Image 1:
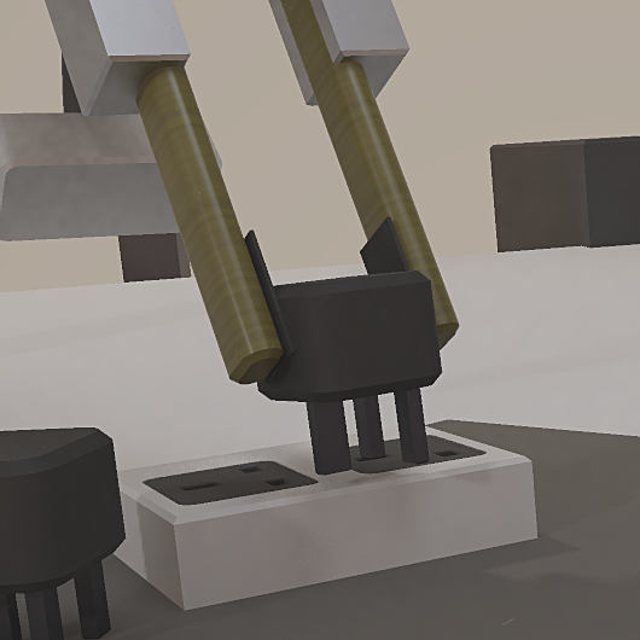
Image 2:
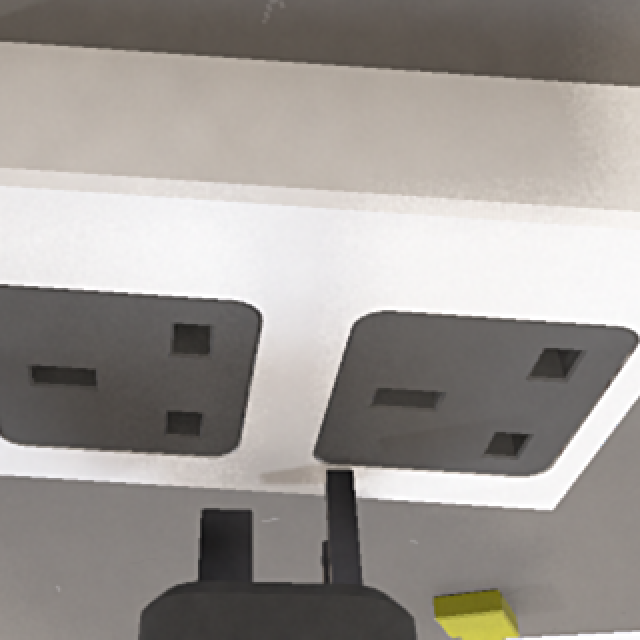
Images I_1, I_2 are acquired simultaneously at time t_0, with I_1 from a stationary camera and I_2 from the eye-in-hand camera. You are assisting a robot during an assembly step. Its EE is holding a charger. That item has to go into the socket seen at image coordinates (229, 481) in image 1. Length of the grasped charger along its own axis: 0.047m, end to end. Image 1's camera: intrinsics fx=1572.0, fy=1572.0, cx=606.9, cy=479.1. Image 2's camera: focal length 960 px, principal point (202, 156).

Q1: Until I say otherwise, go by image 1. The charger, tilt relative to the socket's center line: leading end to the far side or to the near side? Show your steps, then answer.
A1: If it were straight, the charger would be seen about 79° from end-on
It's seen about 82° from end-on
Its rear end leans 82 - 79 = 3° to the far side, so its leading end points to the near side
So: Near side
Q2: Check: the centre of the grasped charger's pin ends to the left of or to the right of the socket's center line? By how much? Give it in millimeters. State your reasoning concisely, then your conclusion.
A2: Leading end at (361, 467), socket at (229, 481)
Gap along the axis ≈ 4.2 mm
Pushed straight in, it lands at (362, 483)
Its miss has a component of 132.1 px right
Scale that way ≈ 4.02 px/mm
Offset = 132.1 / 4.02 = 32.9 mm
So: Right, 32.9 mm
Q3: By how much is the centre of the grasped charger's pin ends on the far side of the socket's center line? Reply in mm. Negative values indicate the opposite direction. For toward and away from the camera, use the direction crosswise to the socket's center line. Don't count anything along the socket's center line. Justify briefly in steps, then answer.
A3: Image 1: leading end at (361, 467), socket at (229, 481)
Image 2: leading end at (275, 514), socket at (118, 381)
Let g be the gap along the axis, d the offset away from image 1's camera, and s the offset to the right in image 1
s ≈ 32.9 mm
In image 1 it looks -0.1 mm out along the axis: 0.98 g + 0.19 d - 0.01 s = -0.1
In image 2 it looks 17.8 mm out along the axis: 0.86 g - 0.49 d + 0.13 s = 17.8
Solving: g = 4.2 mm, d = -20.3 mm
So: -20.3
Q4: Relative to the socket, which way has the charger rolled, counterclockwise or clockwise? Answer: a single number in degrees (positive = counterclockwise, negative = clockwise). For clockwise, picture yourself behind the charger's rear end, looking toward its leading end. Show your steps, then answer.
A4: Across its leading end, its midline runs from (319, 475) to (401, 459)
Matched to the socket, that would run from (317, 475) to (403, 459)
So it's rolled about 7° counterclockwise
So: 7
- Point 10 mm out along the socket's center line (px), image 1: (225, 443)
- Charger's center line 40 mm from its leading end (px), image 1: (339, 306)
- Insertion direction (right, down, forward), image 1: [0.06, 0.97, 0.21]
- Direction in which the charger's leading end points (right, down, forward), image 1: [0.11, 0.98, 0.16]
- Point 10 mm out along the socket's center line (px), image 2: (111, 449)
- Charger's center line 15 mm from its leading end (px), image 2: (276, 612)
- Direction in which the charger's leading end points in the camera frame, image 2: [0.04, -0.67, 0.74]
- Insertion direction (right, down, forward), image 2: [0.04, -0.72, 0.69]
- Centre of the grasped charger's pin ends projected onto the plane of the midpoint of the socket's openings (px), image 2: (274, 488)
